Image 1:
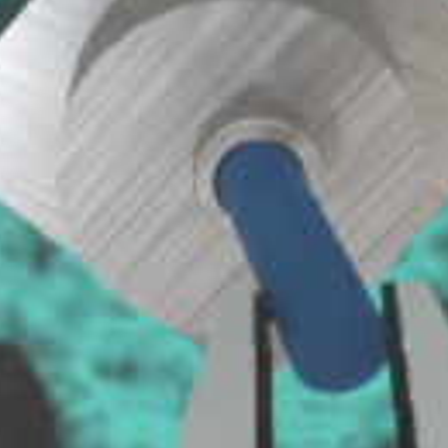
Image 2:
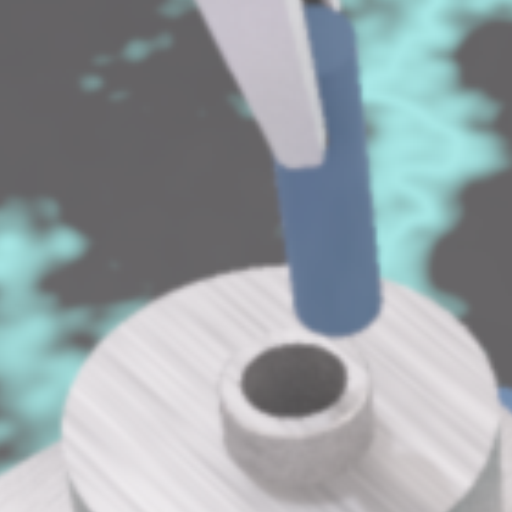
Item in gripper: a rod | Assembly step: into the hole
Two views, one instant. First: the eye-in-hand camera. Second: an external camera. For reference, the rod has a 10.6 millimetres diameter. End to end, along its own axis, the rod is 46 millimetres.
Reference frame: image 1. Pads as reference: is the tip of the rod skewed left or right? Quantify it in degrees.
Left, 11 degrees

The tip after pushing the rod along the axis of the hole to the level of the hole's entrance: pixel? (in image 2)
(345, 381)

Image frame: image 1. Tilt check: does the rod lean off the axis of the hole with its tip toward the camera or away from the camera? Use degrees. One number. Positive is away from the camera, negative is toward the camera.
0

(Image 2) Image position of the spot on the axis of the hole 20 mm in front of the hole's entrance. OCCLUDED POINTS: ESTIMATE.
(282, 257)

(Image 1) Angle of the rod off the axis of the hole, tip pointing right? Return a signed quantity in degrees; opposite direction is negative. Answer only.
-8

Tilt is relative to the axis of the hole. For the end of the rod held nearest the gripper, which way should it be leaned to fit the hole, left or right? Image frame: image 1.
left

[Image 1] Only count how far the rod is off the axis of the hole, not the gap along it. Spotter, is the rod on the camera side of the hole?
Yes

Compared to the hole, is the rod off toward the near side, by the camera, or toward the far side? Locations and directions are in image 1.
Toward the near side, 6.1 mm.

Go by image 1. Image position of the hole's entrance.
(259, 182)

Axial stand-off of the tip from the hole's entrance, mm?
13.0 mm

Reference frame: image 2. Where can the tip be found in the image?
(338, 302)

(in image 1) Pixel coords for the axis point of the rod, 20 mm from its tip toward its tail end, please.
(289, 244)

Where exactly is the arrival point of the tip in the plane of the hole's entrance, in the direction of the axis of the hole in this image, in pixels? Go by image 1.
(255, 141)

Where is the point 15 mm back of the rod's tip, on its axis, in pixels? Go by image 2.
(328, 221)

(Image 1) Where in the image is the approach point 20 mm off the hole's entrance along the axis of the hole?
(265, 245)

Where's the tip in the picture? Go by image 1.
(258, 179)

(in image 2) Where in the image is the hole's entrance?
(294, 380)

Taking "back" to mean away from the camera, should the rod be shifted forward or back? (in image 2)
back
